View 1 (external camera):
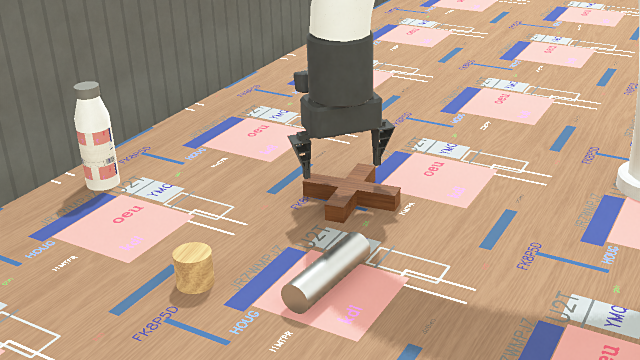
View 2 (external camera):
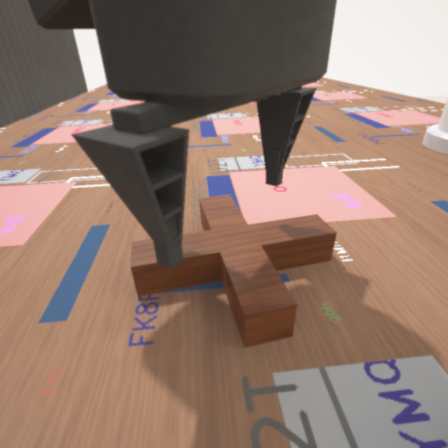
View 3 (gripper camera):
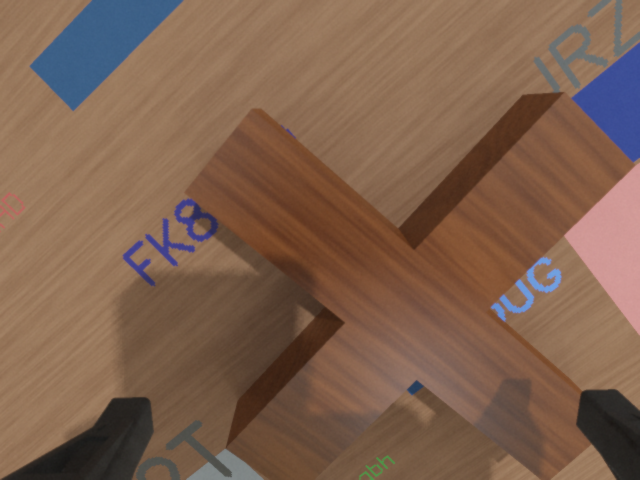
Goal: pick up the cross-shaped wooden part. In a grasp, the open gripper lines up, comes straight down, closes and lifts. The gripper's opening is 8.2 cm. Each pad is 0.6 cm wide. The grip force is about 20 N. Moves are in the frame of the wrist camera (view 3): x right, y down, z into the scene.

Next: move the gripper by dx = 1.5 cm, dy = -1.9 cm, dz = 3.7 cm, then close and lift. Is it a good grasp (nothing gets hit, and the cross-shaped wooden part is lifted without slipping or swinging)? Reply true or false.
true

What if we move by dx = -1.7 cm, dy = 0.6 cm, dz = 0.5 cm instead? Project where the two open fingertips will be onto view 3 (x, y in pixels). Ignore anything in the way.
(77, 436) and (482, 429)

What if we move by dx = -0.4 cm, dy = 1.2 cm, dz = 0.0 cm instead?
(130, 477) and (554, 469)
